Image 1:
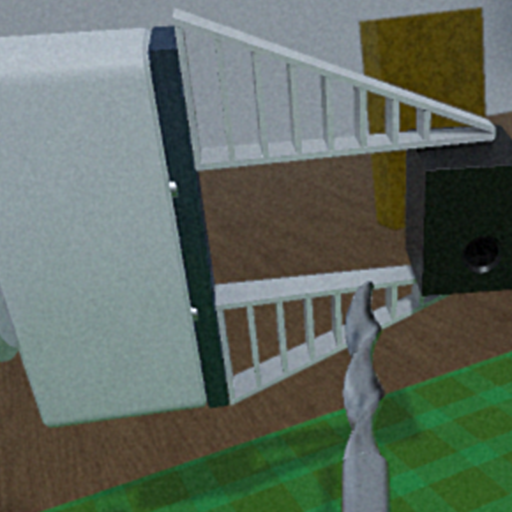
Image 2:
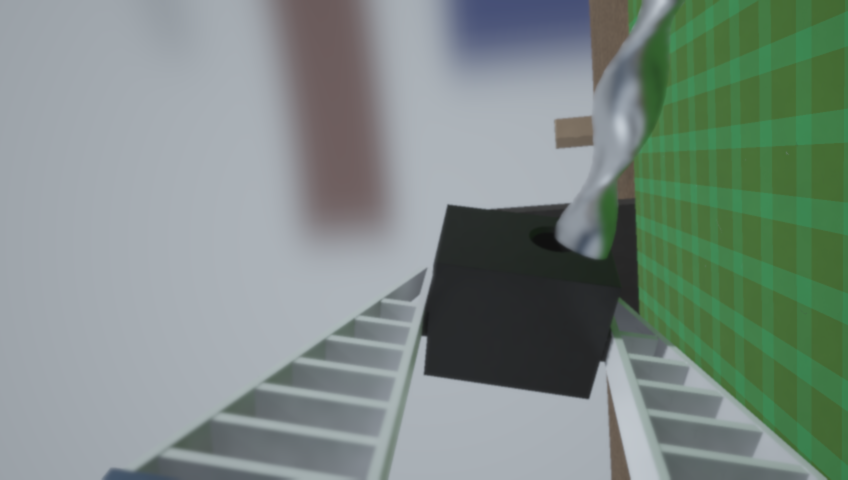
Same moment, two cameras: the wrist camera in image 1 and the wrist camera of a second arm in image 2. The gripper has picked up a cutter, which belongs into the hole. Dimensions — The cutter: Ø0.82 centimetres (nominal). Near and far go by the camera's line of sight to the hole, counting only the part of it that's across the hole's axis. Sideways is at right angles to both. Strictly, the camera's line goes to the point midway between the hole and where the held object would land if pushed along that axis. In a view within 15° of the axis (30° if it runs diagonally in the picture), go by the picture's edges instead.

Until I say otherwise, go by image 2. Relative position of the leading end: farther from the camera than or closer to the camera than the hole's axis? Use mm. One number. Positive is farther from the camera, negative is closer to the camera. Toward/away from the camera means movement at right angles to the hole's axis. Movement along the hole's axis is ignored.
-32
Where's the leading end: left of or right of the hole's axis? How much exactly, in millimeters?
Right, 4 mm
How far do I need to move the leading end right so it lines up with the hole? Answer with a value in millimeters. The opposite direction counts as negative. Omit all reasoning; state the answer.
-4
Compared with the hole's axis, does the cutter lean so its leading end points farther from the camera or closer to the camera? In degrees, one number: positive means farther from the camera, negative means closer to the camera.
5
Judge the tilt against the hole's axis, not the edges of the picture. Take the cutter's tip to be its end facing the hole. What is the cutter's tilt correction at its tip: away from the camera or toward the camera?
The tip needs 5° toward the camera.
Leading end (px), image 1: (363, 294)
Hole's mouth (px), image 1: (482, 254)
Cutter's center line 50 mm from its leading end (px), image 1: (365, 453)
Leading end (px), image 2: (580, 245)
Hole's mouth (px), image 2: (554, 238)
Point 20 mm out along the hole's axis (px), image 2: (573, 148)
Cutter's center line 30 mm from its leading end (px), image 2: (648, 39)
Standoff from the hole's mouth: 17 mm
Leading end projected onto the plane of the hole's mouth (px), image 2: (558, 336)
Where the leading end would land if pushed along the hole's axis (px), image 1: (355, 258)
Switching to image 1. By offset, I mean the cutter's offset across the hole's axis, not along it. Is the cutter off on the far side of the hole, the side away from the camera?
No
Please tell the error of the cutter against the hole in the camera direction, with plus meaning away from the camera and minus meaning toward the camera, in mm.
-12 mm
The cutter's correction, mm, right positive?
30 mm
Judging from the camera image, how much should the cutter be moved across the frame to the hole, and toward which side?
30 mm toward the right
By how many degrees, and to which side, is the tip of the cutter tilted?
6° to the right
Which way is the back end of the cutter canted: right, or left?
It's canted left.
